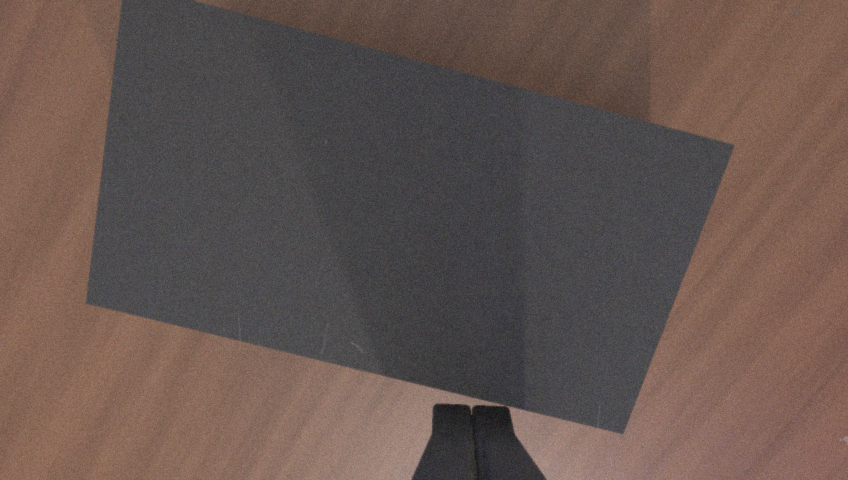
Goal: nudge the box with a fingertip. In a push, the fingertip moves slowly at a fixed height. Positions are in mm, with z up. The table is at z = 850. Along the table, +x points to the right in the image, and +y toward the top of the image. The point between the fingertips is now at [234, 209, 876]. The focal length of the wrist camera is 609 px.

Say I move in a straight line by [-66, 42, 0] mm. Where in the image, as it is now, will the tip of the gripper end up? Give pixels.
[156, 239]

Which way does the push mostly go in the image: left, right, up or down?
left

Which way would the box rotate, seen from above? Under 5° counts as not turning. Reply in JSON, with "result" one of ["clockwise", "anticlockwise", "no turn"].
{"result": "clockwise"}

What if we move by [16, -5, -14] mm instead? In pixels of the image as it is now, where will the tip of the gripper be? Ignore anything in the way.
[530, 410]

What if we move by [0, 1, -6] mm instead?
[468, 405]

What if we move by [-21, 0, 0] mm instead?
[375, 422]
